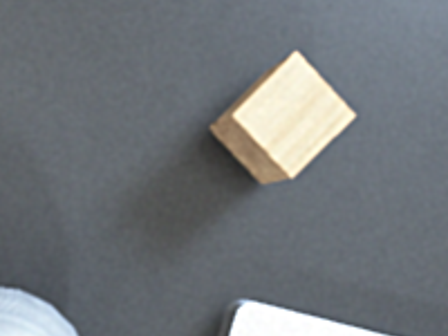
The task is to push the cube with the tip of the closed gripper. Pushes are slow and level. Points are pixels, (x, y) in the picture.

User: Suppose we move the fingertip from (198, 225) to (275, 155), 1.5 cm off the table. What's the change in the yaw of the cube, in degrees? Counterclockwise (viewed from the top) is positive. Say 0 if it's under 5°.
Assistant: 25
